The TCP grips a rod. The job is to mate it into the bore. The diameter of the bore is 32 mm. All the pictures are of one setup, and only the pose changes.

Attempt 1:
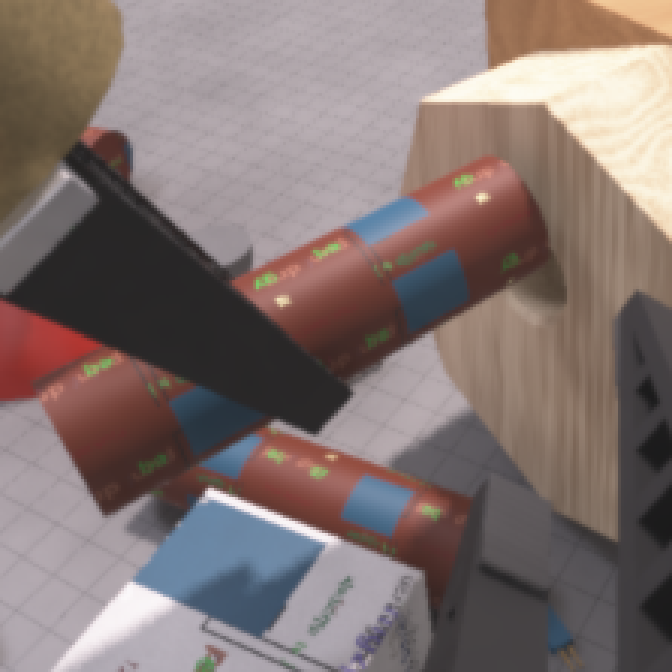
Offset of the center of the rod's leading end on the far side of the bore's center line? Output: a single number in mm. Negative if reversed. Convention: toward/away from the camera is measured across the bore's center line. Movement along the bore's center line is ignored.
-14.3
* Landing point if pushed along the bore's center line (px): (521,207)

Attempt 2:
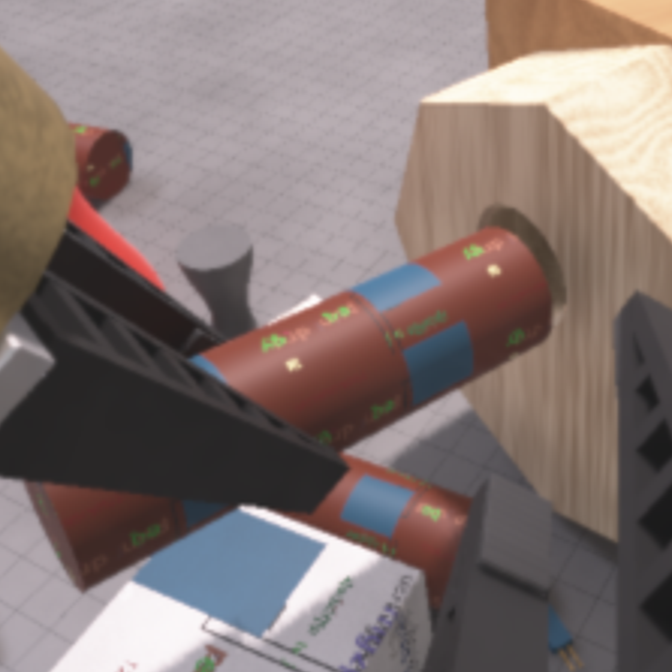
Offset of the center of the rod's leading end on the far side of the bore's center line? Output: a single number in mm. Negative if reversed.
-12.7
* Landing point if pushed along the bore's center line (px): (548,265)

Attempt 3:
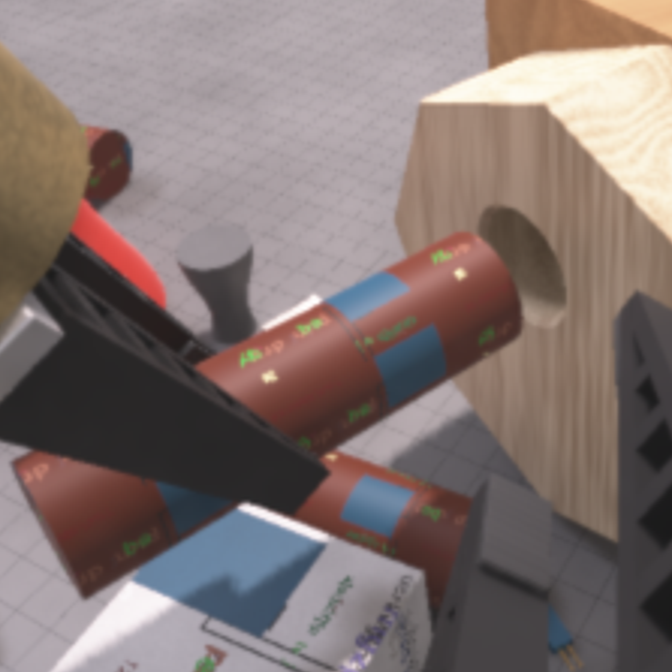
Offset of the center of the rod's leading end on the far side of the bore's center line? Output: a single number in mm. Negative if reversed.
0.0
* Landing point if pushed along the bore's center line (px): (520,266)

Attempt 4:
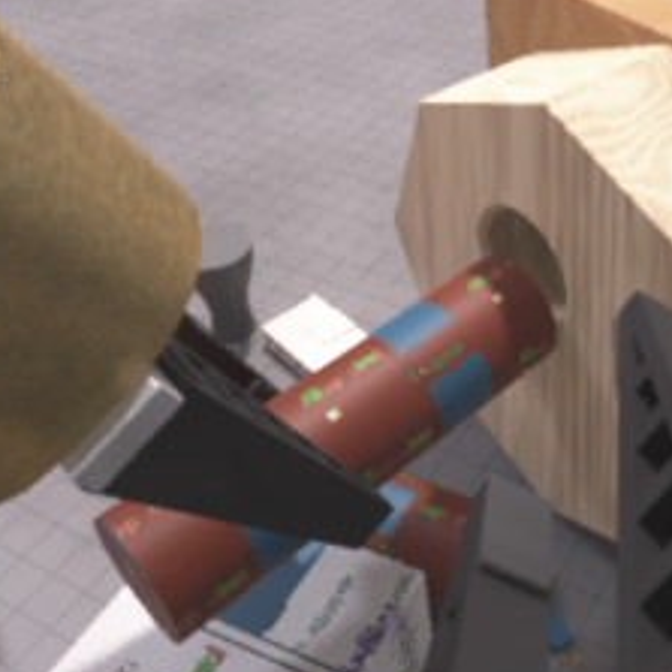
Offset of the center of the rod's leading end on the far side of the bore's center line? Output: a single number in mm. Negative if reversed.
8.7
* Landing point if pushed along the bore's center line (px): (522,302)

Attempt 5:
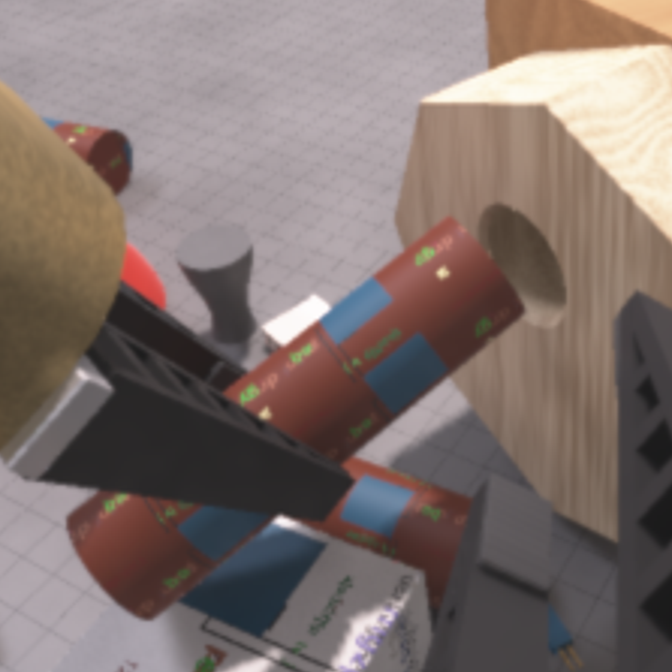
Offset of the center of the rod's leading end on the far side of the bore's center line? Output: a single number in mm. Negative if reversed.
-5.4
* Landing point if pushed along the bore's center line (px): (521,246)

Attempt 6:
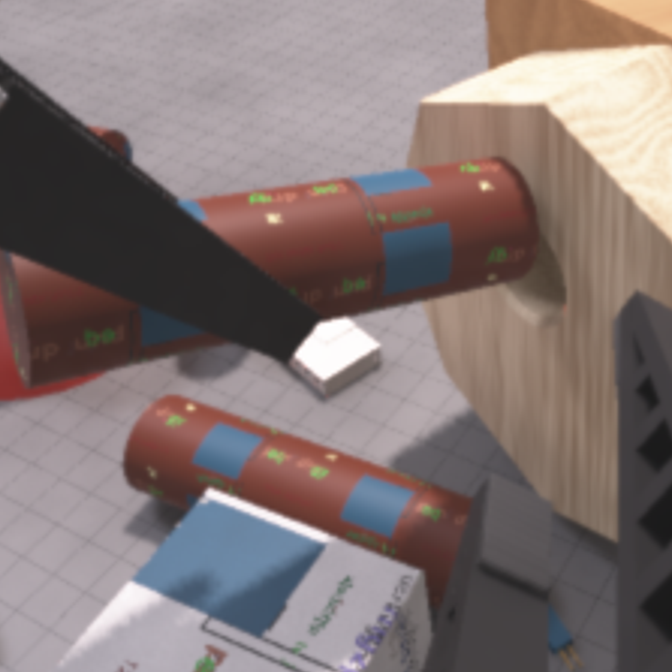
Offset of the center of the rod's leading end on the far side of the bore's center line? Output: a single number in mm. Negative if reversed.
-11.7
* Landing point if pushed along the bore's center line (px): (517,211)

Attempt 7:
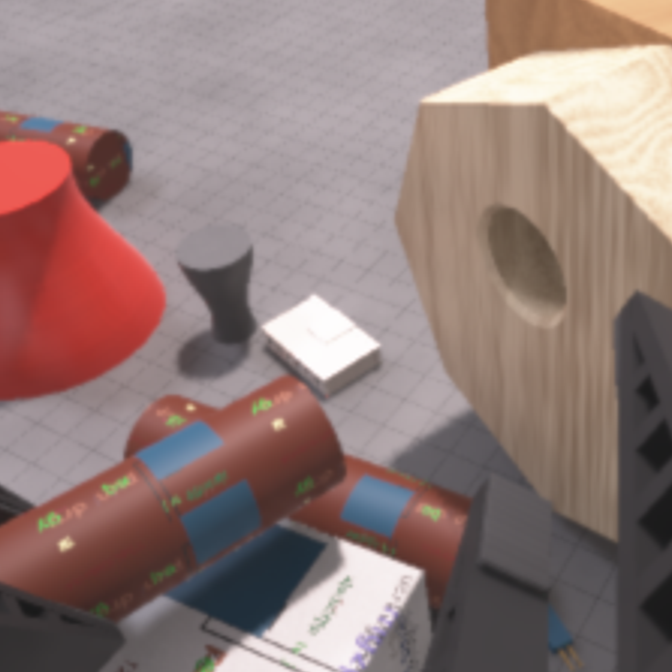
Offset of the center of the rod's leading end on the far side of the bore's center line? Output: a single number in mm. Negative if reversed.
31.5
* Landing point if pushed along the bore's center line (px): (491,323)

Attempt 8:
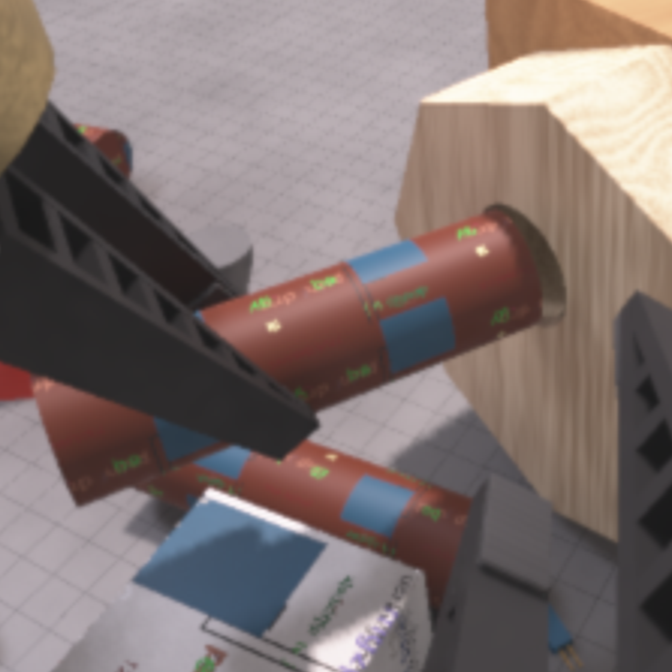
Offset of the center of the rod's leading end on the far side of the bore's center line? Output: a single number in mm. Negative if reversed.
-4.4
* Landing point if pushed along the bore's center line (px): (527,260)
